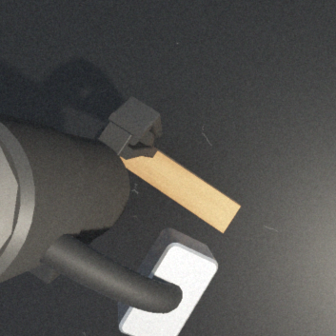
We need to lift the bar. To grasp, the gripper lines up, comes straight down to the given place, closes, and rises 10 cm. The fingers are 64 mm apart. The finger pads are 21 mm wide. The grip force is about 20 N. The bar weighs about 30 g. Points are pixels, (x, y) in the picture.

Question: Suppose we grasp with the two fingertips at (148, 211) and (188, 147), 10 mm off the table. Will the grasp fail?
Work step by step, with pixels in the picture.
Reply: Way in: clear.
The fingers overlap it by 4 mm from their tips.
Width at the pads: 26 mm
Once gripped, the pads press on it head-on.
Weight: about 30 g
Center of mass: (170, 177), 1 mm horizontally from the middle of where it's gripped
The pads can hold that.
Answer: No
